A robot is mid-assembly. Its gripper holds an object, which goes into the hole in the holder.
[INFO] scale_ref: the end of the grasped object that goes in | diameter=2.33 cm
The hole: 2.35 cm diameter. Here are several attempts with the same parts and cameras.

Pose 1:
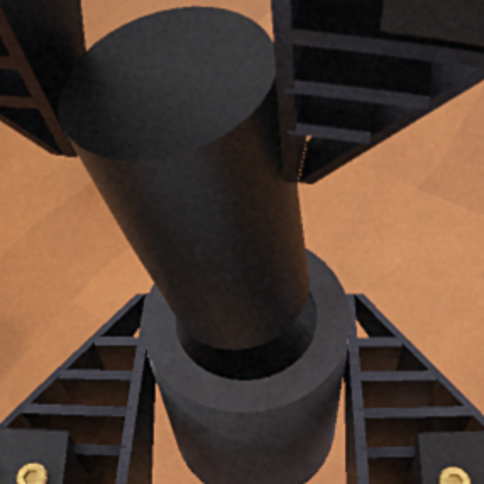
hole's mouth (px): (245, 316)
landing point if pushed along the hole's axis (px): (243, 327)

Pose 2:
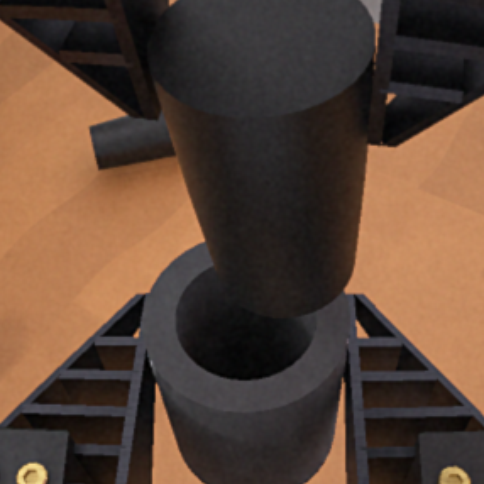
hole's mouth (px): (245, 316)
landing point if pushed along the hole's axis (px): (285, 308)

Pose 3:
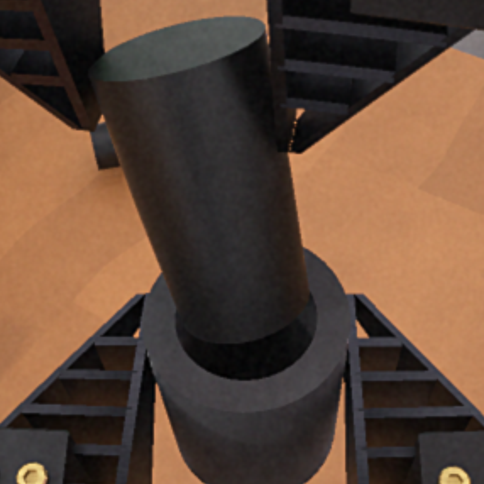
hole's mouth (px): (245, 316)
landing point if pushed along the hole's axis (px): (246, 316)

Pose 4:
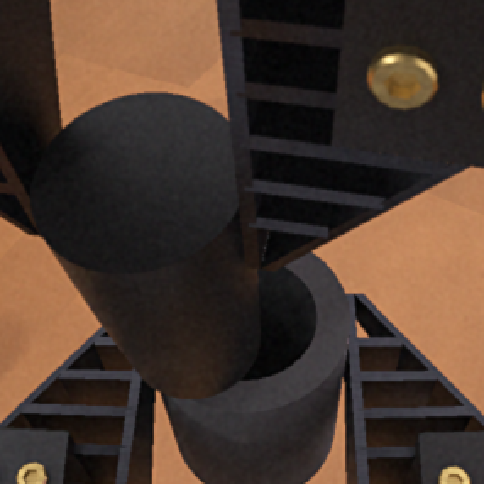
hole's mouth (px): (245, 316)
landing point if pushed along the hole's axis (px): (196, 348)

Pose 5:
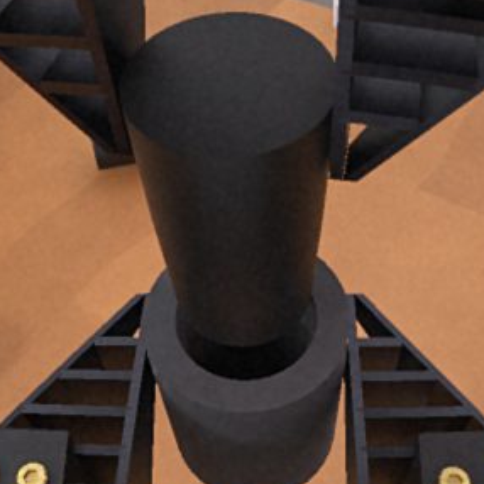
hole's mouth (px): (245, 316)
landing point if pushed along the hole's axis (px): (246, 316)

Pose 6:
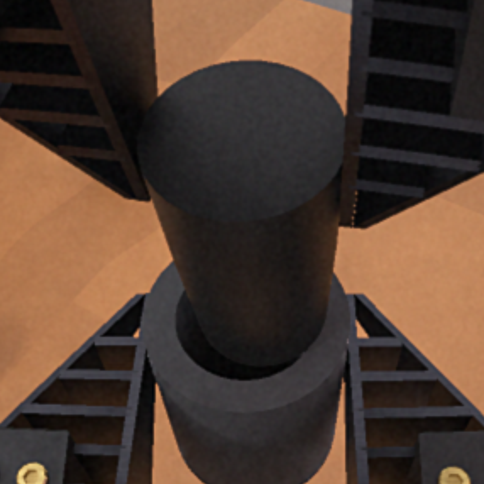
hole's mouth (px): (245, 316)
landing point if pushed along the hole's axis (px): (262, 314)

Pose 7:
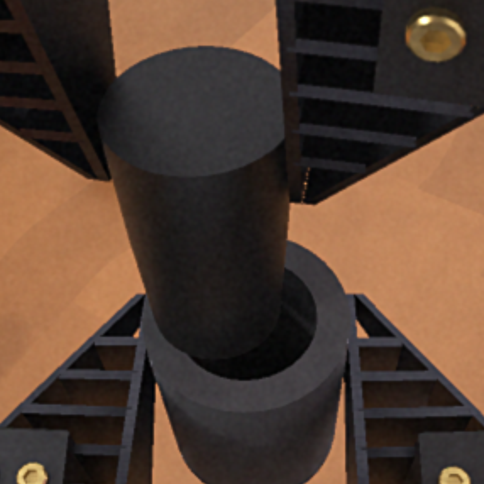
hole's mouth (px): (245, 316)
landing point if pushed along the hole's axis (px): (217, 308)

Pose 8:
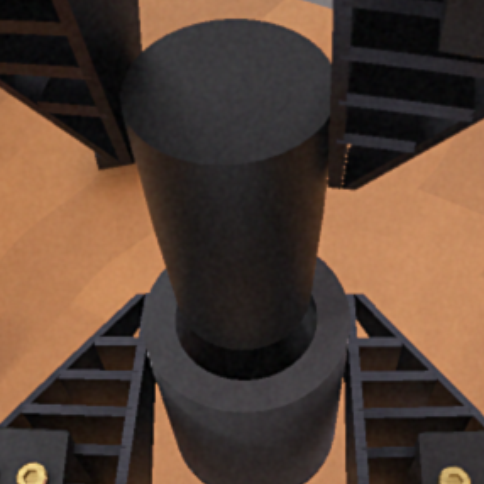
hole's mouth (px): (245, 316)
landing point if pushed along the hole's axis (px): (245, 316)
